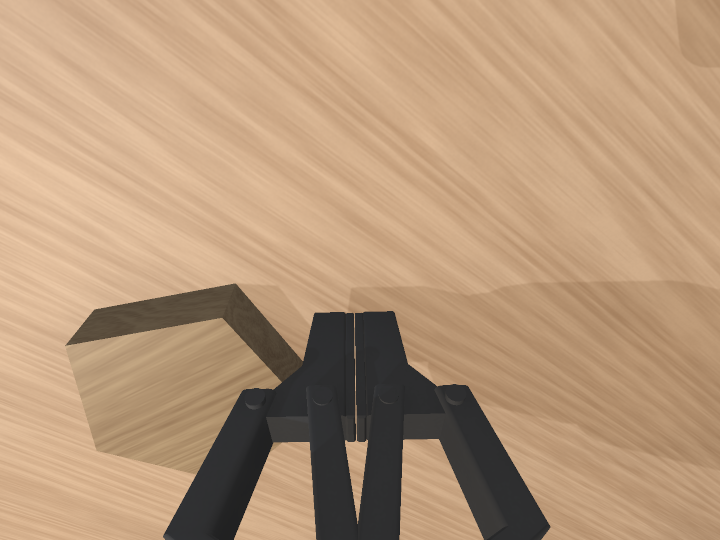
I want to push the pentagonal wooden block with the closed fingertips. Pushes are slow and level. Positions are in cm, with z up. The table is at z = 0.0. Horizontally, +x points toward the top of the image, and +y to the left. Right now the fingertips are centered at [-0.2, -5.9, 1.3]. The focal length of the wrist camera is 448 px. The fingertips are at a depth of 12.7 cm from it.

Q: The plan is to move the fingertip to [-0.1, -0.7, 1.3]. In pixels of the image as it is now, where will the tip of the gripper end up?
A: [170, 324]

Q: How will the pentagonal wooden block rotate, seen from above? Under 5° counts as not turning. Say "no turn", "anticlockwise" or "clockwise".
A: anticlockwise

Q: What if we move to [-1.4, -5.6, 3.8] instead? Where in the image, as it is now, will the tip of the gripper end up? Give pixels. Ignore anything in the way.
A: [344, 428]
